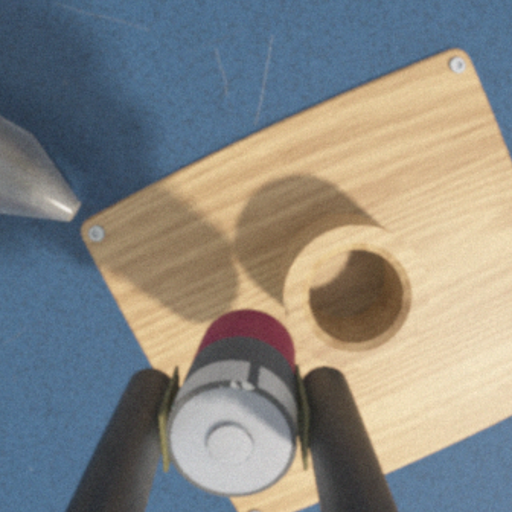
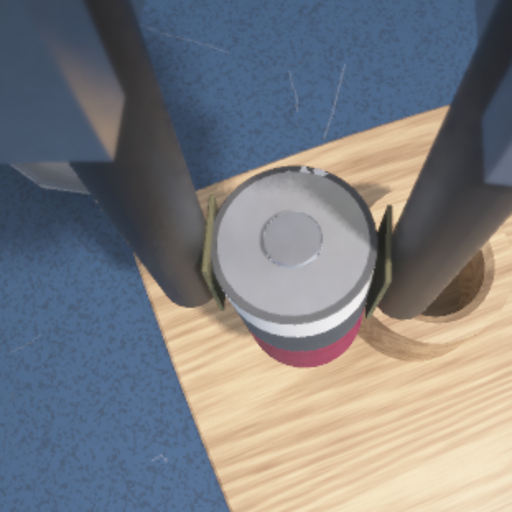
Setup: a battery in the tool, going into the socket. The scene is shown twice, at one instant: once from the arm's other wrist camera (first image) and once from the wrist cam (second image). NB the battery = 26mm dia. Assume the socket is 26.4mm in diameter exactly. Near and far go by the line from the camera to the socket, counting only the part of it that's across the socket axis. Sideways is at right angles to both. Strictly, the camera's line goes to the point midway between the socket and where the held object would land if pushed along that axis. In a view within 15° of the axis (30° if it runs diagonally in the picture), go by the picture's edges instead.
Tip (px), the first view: [247, 354]
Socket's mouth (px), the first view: [357, 298]
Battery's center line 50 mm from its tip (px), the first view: [230, 443]
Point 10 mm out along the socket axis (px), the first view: [363, 308]
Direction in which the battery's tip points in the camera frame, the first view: [0.03, -0.29, 0.96]
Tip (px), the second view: [304, 311]
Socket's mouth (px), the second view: [433, 260]
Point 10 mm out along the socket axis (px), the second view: [442, 247]
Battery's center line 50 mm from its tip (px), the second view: [292, 241]
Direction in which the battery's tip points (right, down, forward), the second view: [0.02, 0.10, 0.99]
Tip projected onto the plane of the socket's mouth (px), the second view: [304, 313]
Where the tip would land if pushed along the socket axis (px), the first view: [247, 351]
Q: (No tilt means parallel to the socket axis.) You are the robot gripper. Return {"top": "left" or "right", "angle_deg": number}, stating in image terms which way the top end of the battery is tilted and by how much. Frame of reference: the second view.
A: {"top": "left", "angle_deg": 2}
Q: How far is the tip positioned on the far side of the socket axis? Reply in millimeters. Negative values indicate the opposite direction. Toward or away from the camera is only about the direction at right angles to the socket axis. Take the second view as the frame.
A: -24
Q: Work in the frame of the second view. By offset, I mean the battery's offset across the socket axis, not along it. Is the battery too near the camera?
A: Yes
